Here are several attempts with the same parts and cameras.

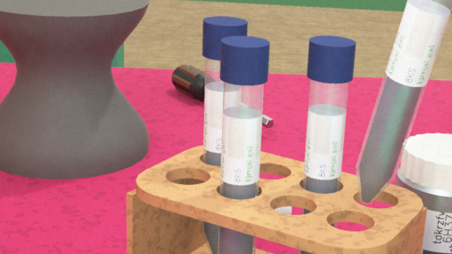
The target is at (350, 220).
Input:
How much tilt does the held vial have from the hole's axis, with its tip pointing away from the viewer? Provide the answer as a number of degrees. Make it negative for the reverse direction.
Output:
+7.3

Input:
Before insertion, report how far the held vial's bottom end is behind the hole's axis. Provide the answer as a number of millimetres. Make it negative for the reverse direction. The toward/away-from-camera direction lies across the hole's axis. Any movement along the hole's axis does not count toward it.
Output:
+8.4
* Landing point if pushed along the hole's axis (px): (364, 212)

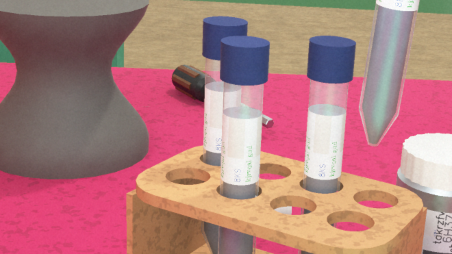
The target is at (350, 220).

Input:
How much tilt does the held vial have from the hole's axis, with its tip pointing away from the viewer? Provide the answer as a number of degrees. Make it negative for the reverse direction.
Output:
+1.0

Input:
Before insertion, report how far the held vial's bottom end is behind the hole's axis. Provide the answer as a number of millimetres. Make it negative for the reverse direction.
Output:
+14.7
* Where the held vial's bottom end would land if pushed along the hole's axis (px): (366, 206)

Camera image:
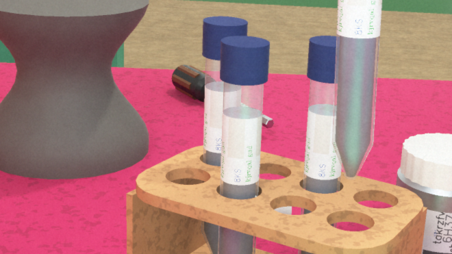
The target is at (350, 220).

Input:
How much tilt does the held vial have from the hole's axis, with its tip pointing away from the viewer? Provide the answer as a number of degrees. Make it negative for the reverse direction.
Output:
-1.4

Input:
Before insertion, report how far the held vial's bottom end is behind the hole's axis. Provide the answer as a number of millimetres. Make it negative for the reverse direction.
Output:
+1.7
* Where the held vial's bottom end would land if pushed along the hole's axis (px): (347, 218)

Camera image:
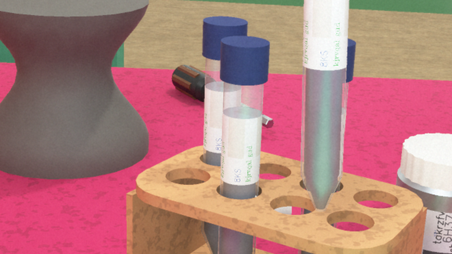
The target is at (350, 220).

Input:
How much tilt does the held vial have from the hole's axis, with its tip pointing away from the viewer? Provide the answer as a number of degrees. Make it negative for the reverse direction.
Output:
-2.0

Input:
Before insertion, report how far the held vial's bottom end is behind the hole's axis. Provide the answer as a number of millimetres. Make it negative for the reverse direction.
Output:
-6.8
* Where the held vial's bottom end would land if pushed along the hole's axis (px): (319, 225)

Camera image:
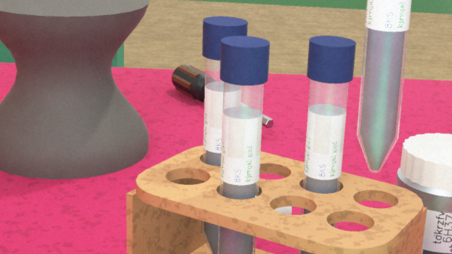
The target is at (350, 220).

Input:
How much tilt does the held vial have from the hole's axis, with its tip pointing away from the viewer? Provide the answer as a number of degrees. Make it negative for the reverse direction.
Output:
-0.5

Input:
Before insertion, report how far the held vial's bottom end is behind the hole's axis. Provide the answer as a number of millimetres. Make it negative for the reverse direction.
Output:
+2.5
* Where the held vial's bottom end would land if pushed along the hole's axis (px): (369, 219)

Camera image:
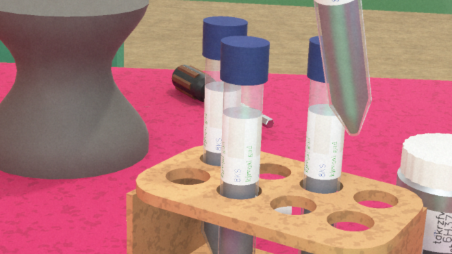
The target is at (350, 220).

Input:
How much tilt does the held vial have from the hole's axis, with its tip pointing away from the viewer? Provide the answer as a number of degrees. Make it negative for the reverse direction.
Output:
+15.9

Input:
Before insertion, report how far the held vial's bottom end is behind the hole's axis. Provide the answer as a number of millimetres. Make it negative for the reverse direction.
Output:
-5.3
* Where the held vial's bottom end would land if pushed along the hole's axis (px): (345, 226)

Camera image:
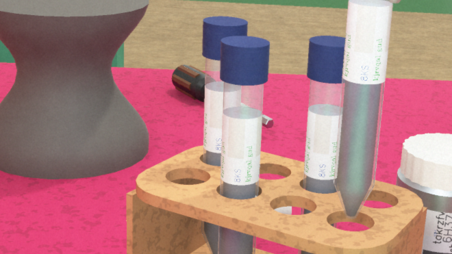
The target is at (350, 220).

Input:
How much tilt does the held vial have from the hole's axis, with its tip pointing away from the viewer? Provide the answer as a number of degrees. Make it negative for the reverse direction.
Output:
0.0

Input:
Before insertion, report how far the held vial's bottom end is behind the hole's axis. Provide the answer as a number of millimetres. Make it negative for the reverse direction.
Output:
0.0
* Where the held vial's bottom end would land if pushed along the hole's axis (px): (350, 220)

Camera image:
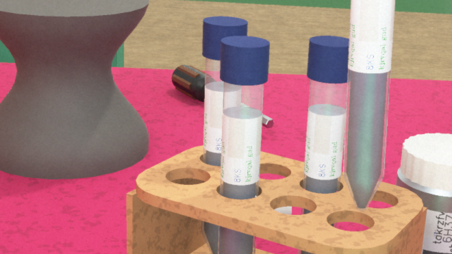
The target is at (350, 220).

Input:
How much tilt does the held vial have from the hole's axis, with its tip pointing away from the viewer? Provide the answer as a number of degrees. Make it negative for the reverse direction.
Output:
-1.4

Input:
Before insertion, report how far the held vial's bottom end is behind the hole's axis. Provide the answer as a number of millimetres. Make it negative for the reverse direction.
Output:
+0.7
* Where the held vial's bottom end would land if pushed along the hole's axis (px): (360, 220)
